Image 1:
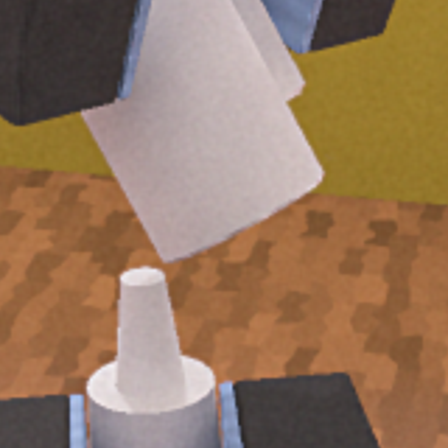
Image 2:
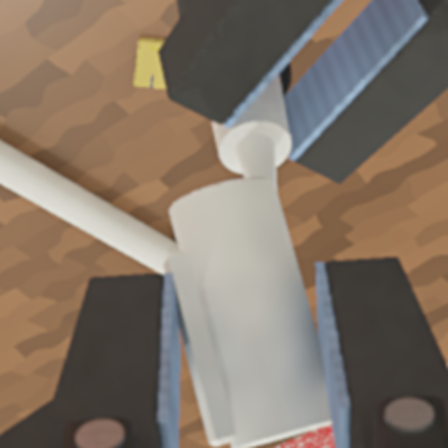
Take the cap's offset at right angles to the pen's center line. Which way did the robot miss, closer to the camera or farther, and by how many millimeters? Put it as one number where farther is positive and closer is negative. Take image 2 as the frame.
-5.7 mm

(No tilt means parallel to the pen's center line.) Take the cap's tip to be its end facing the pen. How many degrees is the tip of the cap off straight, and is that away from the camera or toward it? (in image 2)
30°, toward the camera

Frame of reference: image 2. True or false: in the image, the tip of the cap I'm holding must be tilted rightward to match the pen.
True

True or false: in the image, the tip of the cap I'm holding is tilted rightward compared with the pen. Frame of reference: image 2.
False

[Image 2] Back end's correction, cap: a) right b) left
b

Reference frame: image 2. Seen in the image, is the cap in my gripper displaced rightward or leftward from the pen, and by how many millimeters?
Leftward, 5.6 mm

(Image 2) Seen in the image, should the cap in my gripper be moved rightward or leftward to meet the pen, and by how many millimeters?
Rightward, 5.6 mm

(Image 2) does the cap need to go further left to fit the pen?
no
